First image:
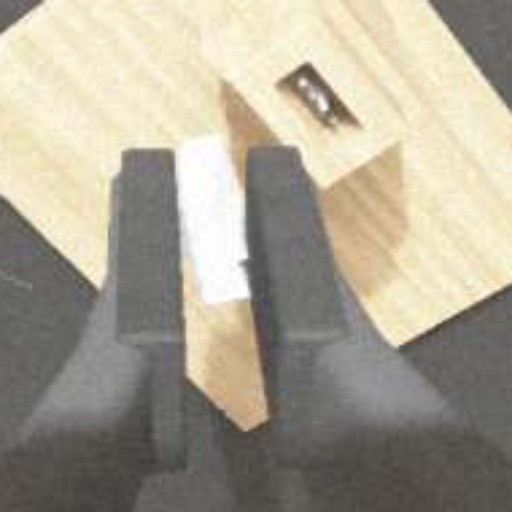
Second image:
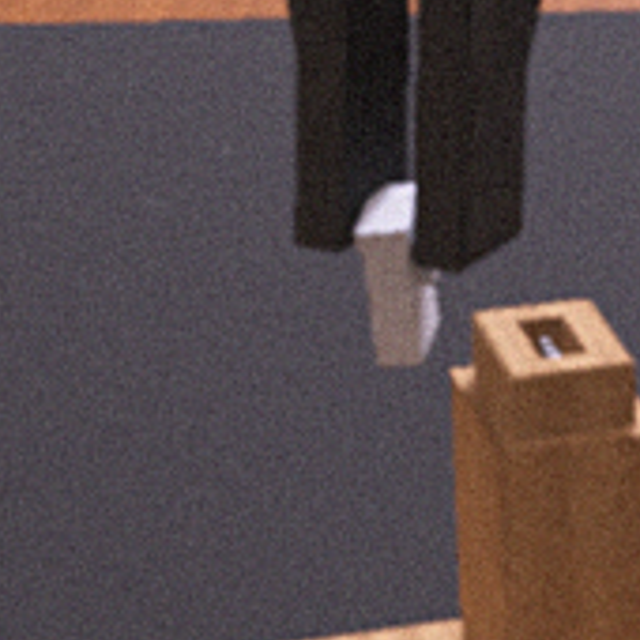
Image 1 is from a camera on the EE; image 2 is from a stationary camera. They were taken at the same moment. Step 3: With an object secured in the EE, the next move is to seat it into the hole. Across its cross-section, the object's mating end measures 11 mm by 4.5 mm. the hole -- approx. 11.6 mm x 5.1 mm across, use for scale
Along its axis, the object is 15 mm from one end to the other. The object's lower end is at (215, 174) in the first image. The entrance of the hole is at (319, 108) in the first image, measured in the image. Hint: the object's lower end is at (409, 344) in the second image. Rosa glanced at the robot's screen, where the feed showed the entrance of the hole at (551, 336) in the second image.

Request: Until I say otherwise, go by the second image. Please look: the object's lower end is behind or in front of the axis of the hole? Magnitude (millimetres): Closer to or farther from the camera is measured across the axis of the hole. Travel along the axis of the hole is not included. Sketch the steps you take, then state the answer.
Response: The second image: leading end at (409, 344), hole at (551, 336)
The first image: leading end at (215, 174), hole at (319, 108)
Let g be the gap along the axis, d the offset away from the second image's camera, and s the offset to the right in the second image
s ≈ -14.2 mm
In the second image it looks -0.2 mm out along the axis: 0.93 g + 0.36 d + 0.01 s = -0.2
In the first image it looks 5.0 mm out along the axis: 0.49 g - 0.85 d - 0.2 s = 5.0
Solving: g = 0.8 mm, d = -2.1 mm
Answer: in front, 2.1 mm

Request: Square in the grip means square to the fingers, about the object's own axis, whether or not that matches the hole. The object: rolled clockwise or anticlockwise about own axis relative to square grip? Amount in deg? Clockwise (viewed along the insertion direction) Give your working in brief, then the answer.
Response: Across its leading end, its midline runs from (386, 346) to (431, 343)
Square in the fingers, that would run from (389, 343) to (429, 346)
So it's rolled about 19° anticlockwise
Answer: anticlockwise, 19°

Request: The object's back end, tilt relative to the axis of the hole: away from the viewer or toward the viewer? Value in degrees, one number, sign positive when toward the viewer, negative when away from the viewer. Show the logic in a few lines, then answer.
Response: Leading end at (409, 344)
10 mm back along its center line: (396, 251)
If it were straight, that would be at (404, 249)
The difference has a component of 0.7 px toward the viewer
At about 3.41 px/mm, that's 0.7 / 3.41 = 0.2 mm
Its back end leans asin(0.2 / 10) = 1° that way, so its leading end points away from the viewer
Answer: 1

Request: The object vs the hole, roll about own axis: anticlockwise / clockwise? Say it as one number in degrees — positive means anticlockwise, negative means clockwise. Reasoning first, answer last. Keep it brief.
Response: Across its leading end, its midline runs from (386, 346) to (431, 343)
Matched to the hole, that would run from (386, 349) to (431, 340)
So it's rolled about 19° clockwise
Answer: -19

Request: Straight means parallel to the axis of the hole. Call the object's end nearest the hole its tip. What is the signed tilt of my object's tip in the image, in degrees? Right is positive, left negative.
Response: 5°

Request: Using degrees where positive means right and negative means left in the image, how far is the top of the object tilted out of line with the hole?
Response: -5°
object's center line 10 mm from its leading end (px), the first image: (210, 229)
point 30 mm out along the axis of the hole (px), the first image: (355, 273)
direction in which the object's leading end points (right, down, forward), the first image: [0.09, -0.51, 0.86]
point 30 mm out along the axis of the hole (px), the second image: (542, 50)
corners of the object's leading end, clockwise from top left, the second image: (394, 324), (439, 321), (423, 365), (378, 368)
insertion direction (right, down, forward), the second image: [0.01, 0.96, 0.27]
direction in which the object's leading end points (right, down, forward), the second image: [0.09, 0.95, 0.30]
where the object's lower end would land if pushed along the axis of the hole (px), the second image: (409, 351)
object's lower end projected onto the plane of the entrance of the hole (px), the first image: (215, 171)
